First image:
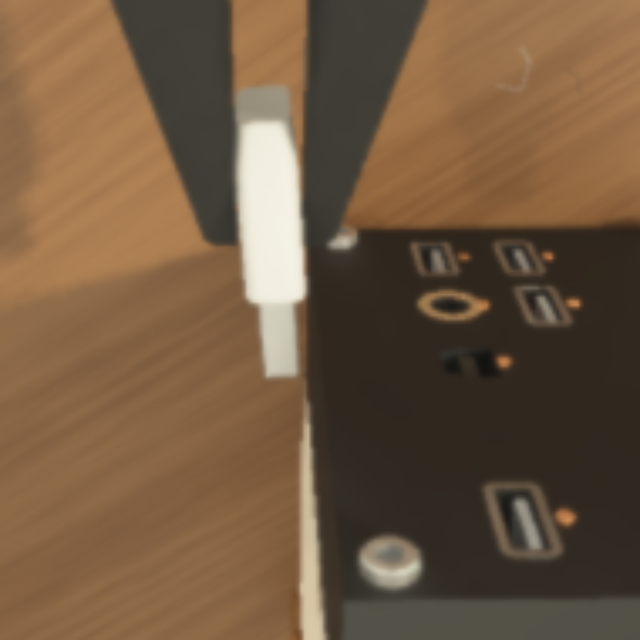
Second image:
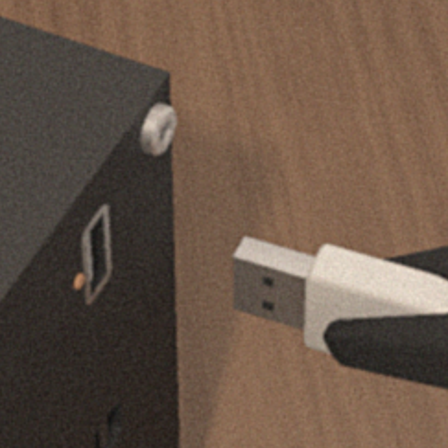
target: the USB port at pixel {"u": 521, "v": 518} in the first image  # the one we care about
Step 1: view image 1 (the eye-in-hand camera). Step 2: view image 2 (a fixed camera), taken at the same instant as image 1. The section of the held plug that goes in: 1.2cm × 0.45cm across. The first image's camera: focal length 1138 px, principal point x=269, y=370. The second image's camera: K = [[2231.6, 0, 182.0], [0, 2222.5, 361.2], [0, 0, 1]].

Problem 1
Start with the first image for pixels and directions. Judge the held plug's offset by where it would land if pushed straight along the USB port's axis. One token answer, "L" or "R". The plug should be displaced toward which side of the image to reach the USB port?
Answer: R
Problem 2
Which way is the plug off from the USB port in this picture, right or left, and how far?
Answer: Left, 31.7 mm
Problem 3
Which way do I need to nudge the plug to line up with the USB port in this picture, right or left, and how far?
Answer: Right, 31.7 mm
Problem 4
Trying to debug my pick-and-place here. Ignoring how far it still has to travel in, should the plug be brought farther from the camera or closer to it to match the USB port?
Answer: Closer
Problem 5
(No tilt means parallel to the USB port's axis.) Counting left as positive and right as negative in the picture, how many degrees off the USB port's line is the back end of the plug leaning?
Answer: 4°
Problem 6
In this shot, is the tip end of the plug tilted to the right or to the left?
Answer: It's tilted to the right.
